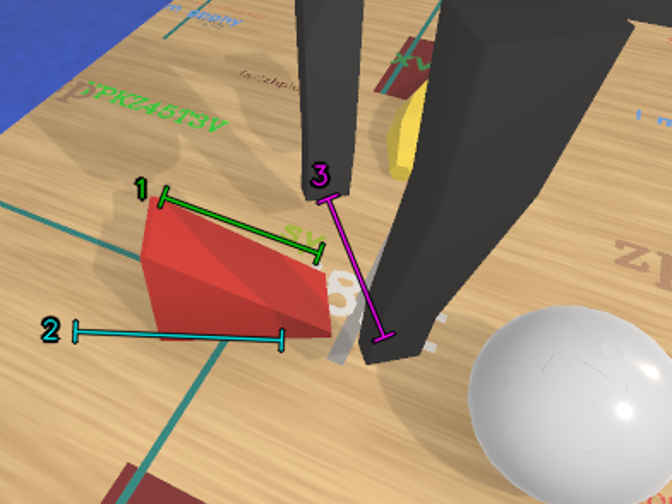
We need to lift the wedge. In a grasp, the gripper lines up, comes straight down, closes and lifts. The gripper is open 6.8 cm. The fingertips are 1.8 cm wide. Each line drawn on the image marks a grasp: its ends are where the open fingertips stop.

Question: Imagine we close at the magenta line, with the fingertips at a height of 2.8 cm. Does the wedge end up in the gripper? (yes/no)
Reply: no
